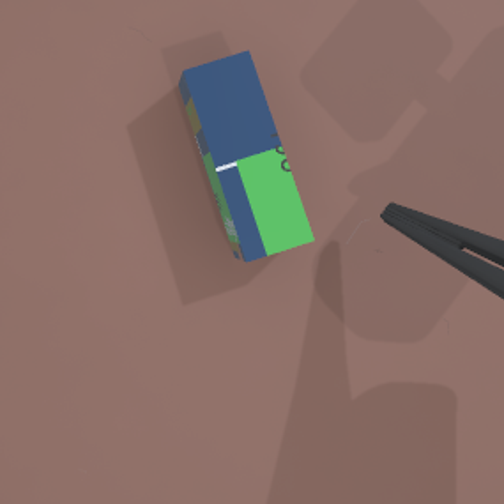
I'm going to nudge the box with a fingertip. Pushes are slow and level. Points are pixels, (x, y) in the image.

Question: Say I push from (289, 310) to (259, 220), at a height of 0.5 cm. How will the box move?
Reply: It slides along with almost no turn.
